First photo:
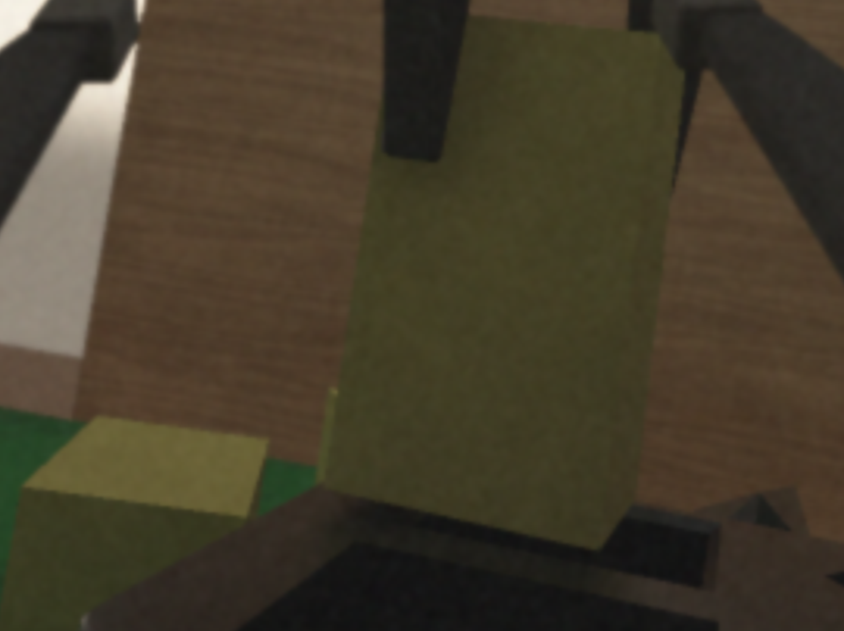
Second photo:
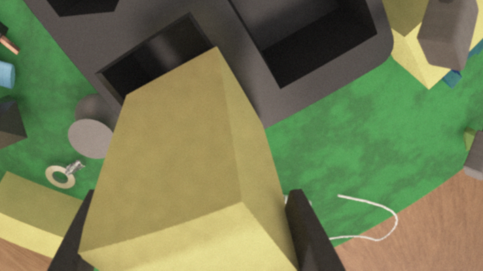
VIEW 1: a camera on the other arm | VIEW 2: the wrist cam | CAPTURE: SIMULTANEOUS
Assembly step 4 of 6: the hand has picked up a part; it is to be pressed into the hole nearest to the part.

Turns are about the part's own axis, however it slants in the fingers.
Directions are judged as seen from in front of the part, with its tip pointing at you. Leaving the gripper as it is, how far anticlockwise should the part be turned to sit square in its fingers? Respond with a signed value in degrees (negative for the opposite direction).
30.6
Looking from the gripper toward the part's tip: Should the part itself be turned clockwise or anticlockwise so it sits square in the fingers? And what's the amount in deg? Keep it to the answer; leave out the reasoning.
30.6° clockwise
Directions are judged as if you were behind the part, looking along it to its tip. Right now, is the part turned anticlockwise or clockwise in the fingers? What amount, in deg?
30.6° anticlockwise
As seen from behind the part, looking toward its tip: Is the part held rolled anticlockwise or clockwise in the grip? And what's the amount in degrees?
30.6° anticlockwise
